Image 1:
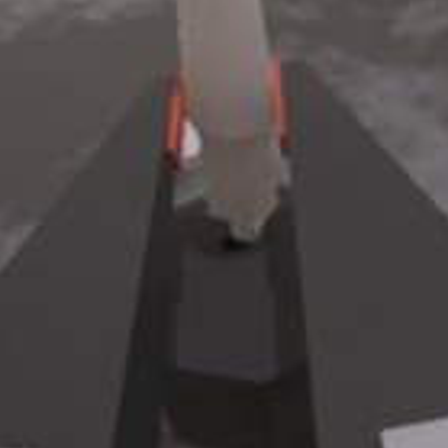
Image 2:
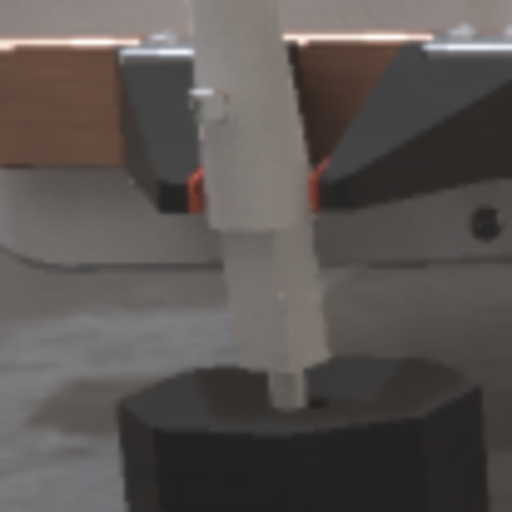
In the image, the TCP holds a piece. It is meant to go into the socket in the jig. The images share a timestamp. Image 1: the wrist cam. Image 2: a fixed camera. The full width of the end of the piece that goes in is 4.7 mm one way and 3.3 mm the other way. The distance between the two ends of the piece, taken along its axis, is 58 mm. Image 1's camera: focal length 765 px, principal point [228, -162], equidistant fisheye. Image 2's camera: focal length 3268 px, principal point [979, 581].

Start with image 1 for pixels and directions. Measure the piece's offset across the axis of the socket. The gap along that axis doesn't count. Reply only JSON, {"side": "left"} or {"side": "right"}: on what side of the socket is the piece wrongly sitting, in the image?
{"side": "right"}

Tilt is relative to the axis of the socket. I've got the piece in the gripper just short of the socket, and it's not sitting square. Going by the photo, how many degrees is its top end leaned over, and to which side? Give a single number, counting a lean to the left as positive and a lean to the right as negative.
-3°

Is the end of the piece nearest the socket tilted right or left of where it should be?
left

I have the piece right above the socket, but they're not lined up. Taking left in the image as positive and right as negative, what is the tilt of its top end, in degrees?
-3°

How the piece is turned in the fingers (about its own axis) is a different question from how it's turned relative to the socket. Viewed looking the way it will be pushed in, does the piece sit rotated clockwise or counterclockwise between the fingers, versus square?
clockwise

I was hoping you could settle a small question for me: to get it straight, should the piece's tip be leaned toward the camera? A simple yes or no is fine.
No

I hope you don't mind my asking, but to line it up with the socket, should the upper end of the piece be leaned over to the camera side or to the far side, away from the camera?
Camera side

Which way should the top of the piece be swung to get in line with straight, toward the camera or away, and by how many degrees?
Toward the camera, 2°

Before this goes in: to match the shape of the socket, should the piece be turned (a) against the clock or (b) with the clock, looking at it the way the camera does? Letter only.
a

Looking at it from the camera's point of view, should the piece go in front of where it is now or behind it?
front

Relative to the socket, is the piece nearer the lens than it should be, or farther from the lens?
Farther

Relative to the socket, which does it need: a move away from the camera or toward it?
toward
